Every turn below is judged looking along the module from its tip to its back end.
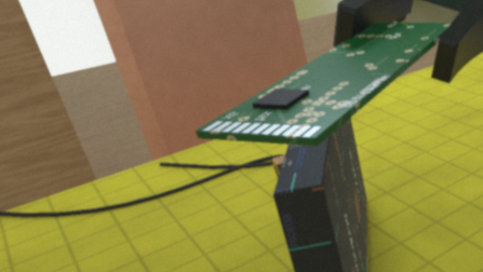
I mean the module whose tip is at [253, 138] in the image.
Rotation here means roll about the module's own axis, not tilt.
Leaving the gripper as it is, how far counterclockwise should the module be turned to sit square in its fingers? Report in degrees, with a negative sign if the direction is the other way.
-19.6
